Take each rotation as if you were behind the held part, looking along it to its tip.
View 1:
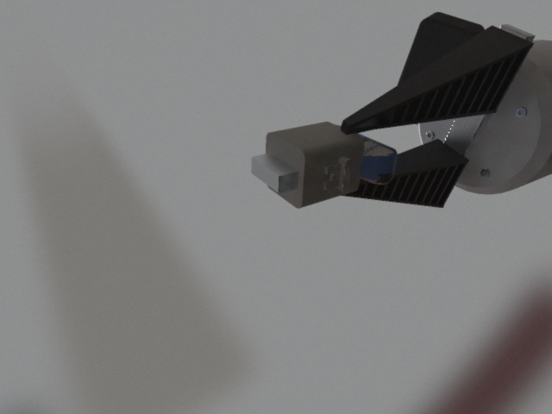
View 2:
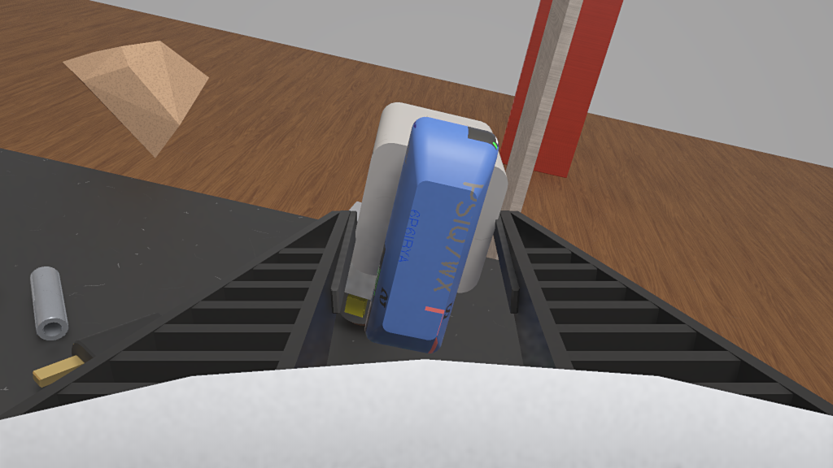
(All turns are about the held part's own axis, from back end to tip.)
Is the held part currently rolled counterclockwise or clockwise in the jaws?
Clockwise
